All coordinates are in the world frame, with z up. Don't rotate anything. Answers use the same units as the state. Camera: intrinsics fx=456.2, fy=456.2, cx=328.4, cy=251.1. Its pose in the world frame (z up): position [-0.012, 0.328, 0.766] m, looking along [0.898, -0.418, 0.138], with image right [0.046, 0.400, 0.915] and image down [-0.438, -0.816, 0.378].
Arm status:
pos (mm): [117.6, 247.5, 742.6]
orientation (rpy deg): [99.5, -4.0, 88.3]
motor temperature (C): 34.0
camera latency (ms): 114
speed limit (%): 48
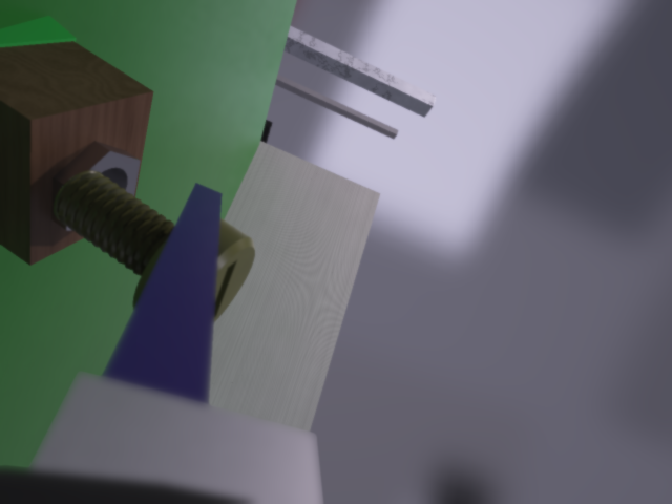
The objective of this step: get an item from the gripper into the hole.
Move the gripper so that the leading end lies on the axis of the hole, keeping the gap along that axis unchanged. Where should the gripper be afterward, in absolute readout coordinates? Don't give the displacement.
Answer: [130.7, 244.3, 746.4]

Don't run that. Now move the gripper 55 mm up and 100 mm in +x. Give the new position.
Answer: [217.6, 247.5, 797.6]
